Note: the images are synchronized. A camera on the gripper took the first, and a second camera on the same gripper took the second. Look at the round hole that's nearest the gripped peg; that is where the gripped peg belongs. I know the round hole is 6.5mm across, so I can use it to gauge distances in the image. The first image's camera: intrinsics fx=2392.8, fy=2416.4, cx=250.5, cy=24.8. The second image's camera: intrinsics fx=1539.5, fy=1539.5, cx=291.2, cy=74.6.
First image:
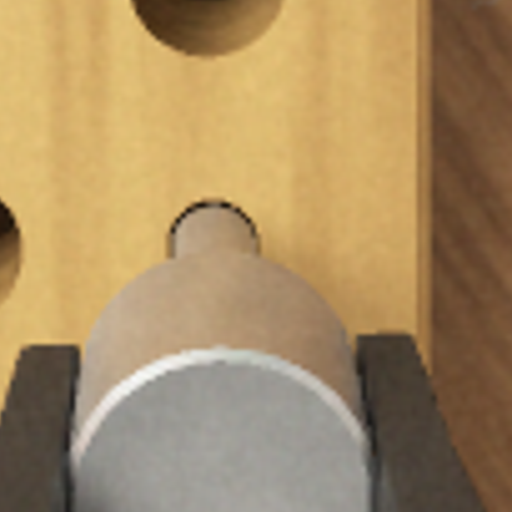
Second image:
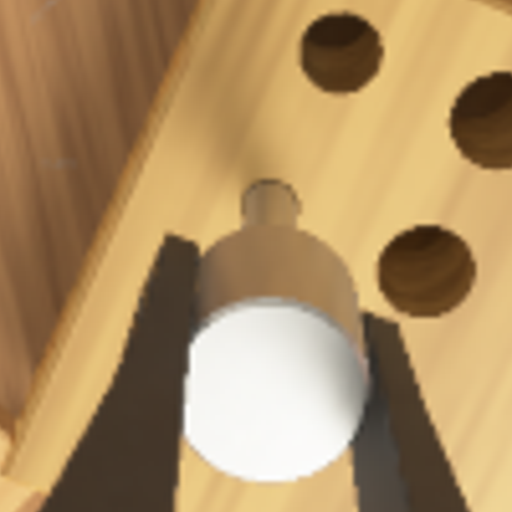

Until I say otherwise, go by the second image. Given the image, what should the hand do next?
It's lined up and straight, so push it straight in.
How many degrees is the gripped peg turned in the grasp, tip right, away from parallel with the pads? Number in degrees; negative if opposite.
0
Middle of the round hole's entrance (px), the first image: (213, 245)
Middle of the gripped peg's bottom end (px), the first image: (213, 246)
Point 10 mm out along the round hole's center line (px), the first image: (214, 288)
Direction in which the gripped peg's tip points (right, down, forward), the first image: [-0.02, -0.19, 0.98]
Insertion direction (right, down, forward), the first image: [-0.02, -0.19, 0.98]
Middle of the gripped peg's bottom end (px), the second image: (269, 206)
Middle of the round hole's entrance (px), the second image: (269, 207)
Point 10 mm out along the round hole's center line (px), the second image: (269, 239)
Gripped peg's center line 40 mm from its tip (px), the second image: (269, 364)
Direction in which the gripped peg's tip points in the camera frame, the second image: [-0.01, -0.24, 0.97]
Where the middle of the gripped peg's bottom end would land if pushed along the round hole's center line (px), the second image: (269, 206)
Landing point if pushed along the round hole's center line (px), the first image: (213, 246)
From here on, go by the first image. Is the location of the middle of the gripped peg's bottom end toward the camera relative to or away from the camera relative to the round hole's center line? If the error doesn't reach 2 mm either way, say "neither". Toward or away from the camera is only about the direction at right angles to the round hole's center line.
neither
